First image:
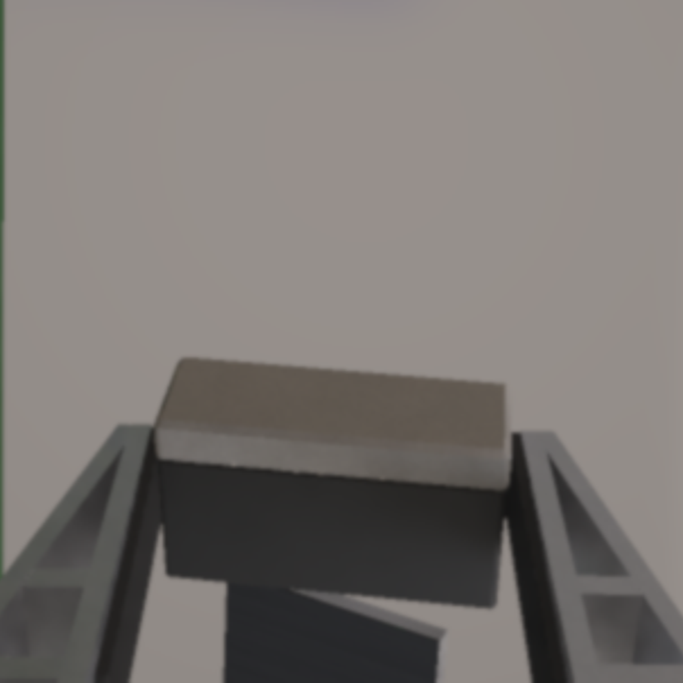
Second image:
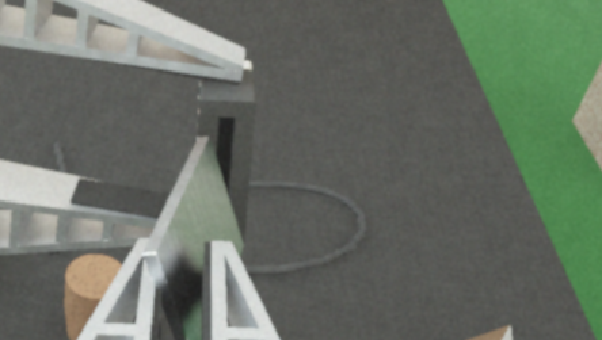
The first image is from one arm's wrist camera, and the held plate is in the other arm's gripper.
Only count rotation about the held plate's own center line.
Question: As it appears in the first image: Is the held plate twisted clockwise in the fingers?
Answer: yes

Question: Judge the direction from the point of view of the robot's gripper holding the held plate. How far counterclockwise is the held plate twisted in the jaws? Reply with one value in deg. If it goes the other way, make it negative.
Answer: 19

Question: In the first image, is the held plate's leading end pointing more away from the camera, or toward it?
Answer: toward

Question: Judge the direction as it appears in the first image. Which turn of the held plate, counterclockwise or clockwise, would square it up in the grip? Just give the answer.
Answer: counterclockwise
